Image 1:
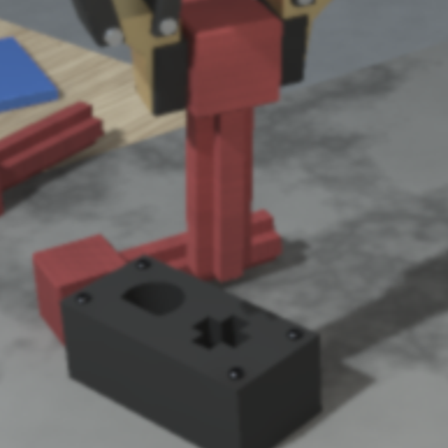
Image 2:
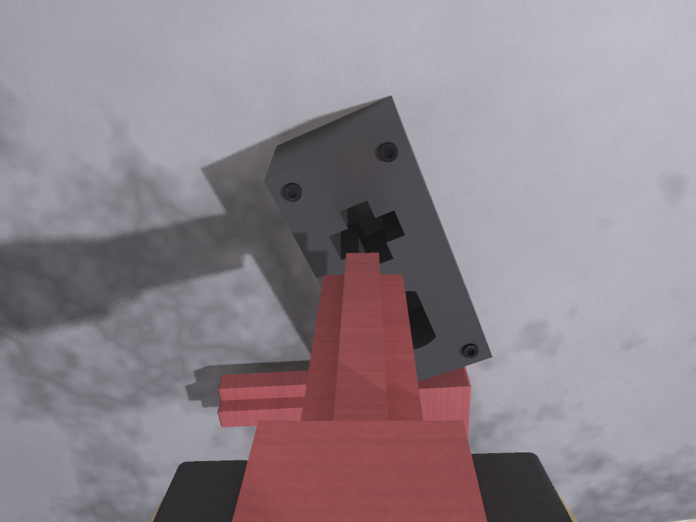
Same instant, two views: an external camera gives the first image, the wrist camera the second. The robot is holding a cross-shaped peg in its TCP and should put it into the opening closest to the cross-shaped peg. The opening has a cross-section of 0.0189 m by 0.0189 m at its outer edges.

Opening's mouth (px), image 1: [221, 332]
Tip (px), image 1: [219, 264]
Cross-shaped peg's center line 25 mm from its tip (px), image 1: [219, 195]
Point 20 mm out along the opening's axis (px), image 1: [217, 277]
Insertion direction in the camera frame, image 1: [0.00, 0.88, 0.47]
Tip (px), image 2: [363, 287]
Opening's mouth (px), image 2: [367, 235]
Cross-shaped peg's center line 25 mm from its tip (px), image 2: [362, 347]
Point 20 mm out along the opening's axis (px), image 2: [370, 272]
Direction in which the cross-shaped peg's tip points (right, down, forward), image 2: [0.03, -0.42, 0.91]
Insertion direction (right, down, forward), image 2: [-0.01, -0.48, 0.88]
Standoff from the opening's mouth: 23.0 mm
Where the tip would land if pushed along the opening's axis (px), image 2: [360, 243]
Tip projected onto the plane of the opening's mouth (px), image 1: [223, 327]
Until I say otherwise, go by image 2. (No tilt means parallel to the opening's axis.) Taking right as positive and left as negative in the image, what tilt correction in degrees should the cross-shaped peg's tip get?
-2°
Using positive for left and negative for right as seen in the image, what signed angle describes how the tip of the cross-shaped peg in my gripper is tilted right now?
-2°
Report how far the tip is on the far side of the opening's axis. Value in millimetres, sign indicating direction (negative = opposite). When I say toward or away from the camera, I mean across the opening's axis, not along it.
2.2
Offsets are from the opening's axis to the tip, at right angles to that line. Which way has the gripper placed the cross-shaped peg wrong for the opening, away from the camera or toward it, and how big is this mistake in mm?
Away from the camera, 2.2 mm.
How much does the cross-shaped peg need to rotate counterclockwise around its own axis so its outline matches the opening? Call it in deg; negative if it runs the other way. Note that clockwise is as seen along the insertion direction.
22
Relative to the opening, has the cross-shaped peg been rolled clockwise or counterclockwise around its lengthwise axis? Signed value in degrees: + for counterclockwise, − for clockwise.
-22
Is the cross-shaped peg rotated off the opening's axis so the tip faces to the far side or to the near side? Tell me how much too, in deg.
4° to the far side
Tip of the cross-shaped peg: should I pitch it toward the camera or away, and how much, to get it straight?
Toward, 4°
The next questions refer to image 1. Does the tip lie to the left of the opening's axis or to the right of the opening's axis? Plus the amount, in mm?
0.8 mm right
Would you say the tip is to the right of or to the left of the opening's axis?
Right
